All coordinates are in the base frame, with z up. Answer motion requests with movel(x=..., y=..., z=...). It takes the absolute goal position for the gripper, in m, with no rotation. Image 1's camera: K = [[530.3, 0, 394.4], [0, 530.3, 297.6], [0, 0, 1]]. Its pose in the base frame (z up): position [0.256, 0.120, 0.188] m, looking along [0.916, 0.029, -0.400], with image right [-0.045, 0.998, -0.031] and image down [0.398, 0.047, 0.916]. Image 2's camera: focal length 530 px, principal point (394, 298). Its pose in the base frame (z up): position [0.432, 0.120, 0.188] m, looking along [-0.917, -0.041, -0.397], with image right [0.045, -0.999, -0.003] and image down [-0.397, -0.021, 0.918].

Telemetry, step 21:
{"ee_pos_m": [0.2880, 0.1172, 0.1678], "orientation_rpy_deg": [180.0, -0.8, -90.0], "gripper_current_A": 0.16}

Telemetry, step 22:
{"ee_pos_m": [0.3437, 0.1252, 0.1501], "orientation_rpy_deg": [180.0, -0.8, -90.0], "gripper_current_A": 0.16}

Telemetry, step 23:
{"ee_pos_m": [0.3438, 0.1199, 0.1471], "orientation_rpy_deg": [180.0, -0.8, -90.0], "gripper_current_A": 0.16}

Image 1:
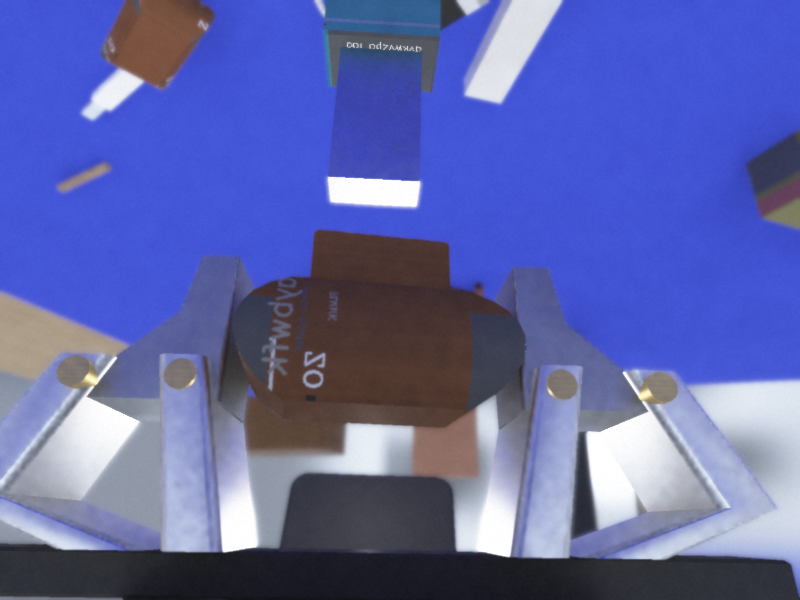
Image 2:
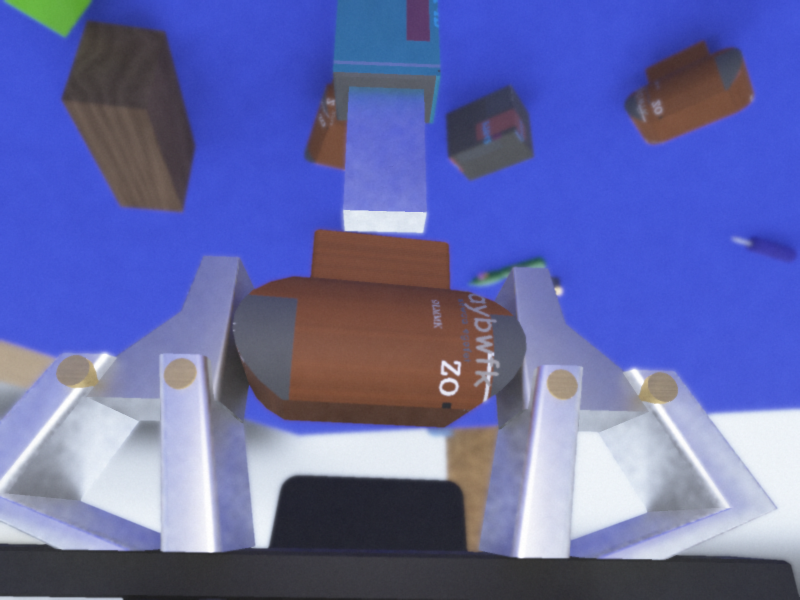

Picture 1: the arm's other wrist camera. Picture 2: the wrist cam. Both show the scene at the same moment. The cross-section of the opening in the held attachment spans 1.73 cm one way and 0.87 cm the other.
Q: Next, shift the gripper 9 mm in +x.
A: movel(x=0.3528, y=0.1199, z=0.1471)

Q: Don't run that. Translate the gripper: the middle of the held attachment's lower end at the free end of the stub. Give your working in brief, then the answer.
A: Now at [0.3438, 0.1199, 0.1471]
Move by [-0.0052, -0.0013, -0.0105]
x: 0.3438 - 0.0052 = 0.3386
y: 0.1199 - 0.0013 = 0.1186
z: 0.1471 - 0.0105 = 0.1366
=> movel(x=0.3386, y=0.1186, z=0.1366)
